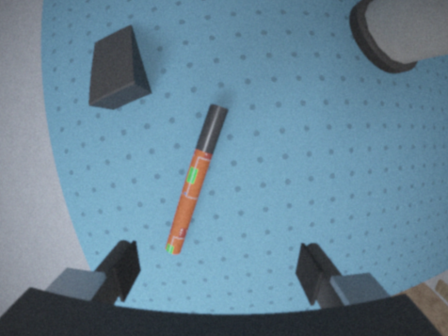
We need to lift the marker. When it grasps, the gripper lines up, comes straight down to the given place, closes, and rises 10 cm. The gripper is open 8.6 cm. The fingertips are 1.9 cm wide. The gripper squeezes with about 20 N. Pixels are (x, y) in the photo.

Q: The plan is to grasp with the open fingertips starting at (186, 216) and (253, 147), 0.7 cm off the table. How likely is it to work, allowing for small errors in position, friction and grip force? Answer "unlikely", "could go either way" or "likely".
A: unlikely
